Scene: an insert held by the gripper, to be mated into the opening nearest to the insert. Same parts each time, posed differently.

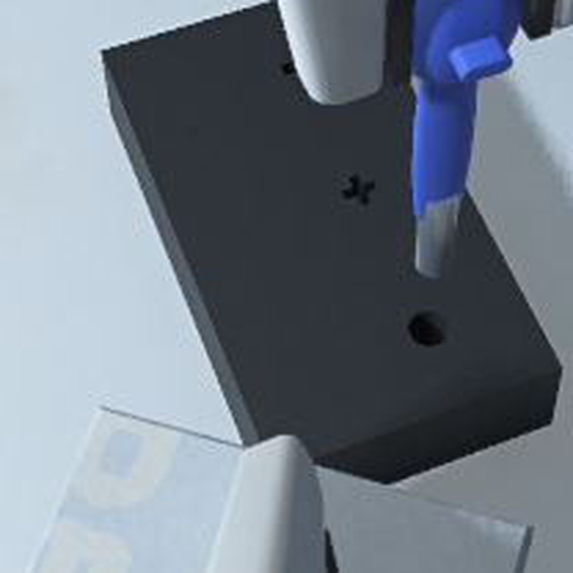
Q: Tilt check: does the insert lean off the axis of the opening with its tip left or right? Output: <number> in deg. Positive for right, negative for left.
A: 0

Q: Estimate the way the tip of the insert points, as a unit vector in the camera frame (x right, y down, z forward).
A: [-0.03, 0.62, 0.78]

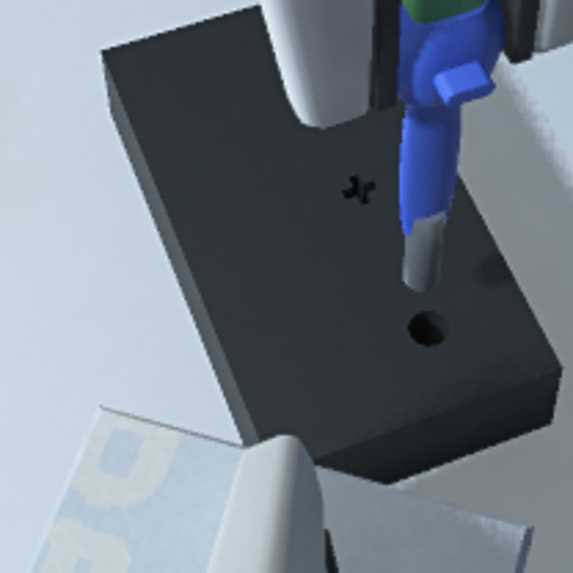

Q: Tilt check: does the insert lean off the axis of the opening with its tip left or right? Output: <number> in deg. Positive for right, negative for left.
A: 0

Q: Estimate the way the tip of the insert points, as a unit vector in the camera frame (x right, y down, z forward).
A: [-0.03, 0.62, 0.78]

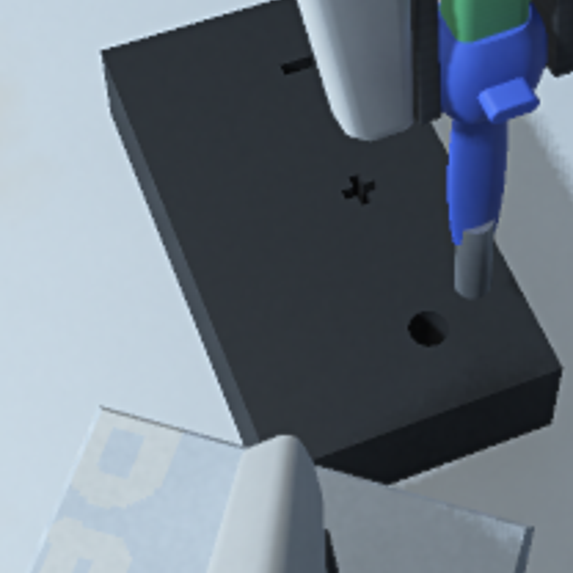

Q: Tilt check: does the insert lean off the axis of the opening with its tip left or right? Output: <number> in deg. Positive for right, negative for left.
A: 2

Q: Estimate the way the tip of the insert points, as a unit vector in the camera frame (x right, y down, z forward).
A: [0.01, 0.61, 0.79]

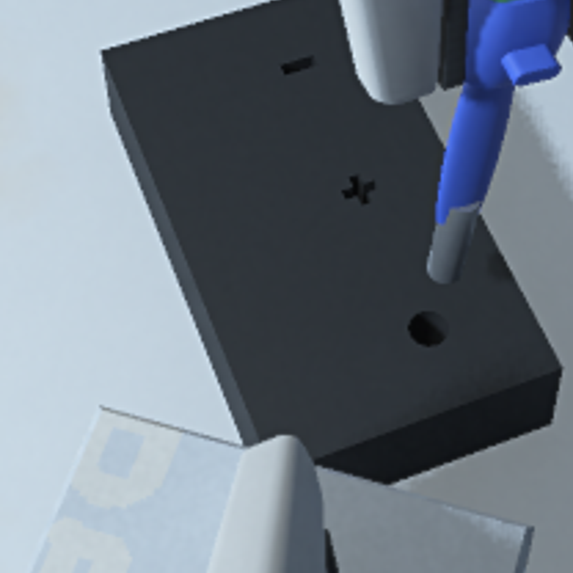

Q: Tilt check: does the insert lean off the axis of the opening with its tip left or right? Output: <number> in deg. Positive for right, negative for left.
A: -5

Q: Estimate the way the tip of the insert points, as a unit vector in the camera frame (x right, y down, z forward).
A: [-0.12, 0.65, 0.75]

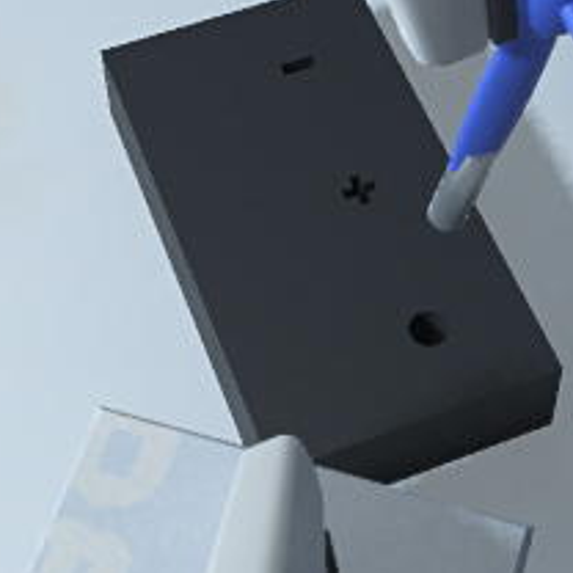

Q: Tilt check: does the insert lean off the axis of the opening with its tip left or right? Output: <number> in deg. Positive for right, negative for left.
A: -11

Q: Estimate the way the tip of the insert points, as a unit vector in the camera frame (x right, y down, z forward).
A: [-0.22, 0.58, 0.78]
